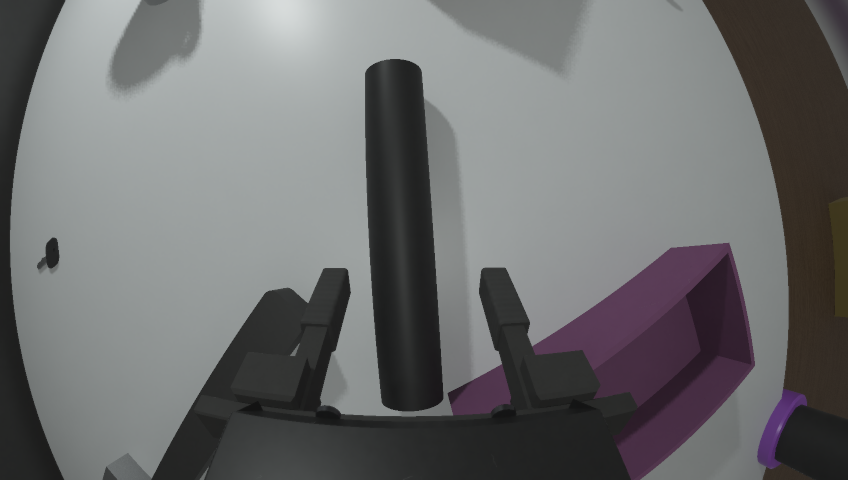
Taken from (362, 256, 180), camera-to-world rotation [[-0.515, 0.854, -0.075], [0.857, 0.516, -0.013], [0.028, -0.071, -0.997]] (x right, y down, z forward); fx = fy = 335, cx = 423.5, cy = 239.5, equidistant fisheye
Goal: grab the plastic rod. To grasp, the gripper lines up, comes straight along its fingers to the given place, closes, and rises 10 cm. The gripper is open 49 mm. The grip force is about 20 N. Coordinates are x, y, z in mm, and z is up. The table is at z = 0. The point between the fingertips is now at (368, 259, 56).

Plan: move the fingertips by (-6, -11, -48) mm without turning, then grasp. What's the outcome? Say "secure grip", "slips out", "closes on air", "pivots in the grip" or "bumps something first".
secure grip

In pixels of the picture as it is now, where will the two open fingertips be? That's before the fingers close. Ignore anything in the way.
(355, 254) and (449, 254)

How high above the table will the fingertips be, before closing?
8 mm

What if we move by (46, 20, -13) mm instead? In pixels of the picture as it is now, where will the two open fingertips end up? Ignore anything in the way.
(344, 393) and (457, 394)

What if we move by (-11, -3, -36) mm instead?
(370, 256) and (471, 255)
